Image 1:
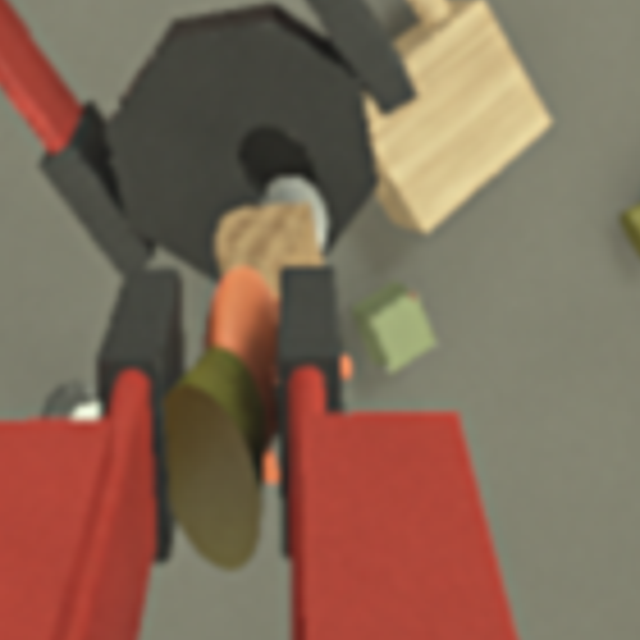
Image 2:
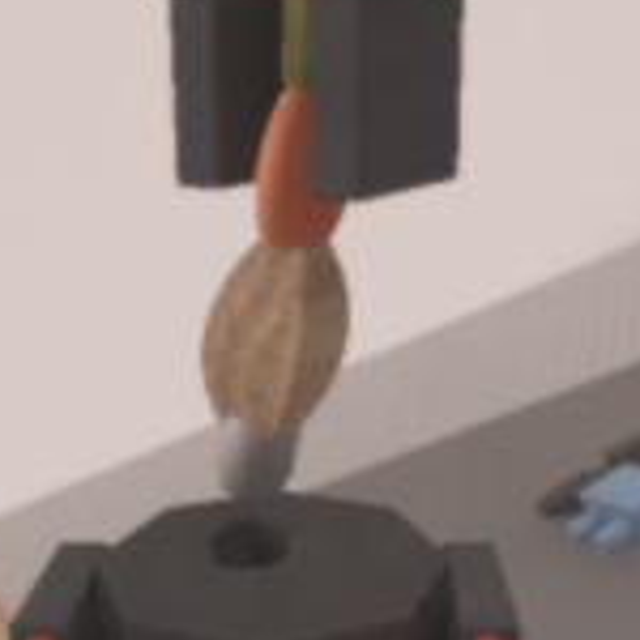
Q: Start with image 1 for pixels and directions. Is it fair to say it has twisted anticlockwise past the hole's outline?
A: No
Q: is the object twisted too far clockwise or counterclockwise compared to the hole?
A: clockwise
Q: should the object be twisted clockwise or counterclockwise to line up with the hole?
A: counterclockwise
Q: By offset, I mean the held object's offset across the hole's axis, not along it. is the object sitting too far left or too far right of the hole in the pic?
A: too far right
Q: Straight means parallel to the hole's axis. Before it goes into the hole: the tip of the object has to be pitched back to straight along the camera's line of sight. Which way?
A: Away from the lens
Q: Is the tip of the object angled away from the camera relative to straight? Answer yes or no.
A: no
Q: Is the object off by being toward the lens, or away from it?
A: Away from the lens, 5 mm.
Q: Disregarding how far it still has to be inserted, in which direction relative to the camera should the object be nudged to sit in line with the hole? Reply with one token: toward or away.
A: toward
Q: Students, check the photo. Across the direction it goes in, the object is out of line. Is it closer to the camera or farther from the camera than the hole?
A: Farther
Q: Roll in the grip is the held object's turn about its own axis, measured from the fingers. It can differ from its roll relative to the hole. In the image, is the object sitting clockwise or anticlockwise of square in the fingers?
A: anticlockwise
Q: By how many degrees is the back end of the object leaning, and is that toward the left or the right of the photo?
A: 9°, toward the left.
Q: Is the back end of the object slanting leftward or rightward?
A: It slants leftward.
